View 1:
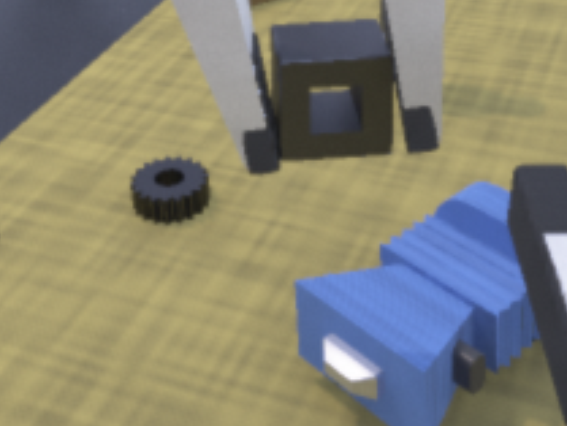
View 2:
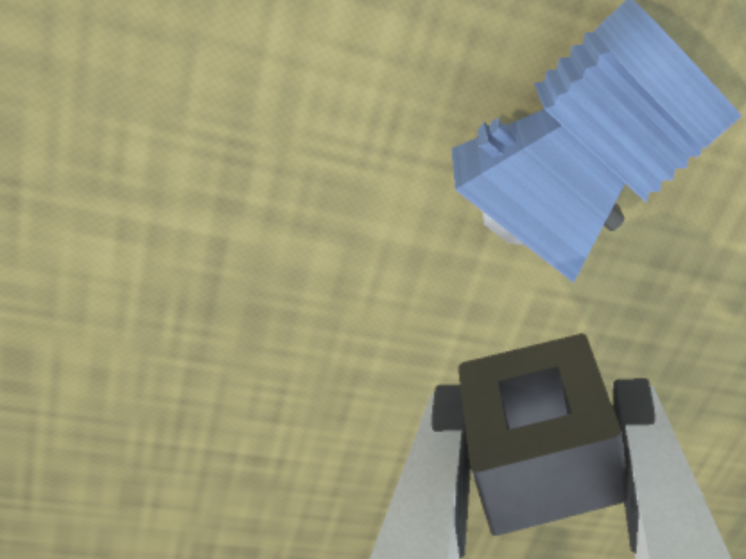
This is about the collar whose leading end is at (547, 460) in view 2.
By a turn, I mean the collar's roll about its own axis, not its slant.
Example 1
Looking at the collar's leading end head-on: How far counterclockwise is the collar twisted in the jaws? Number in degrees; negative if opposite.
-9.6
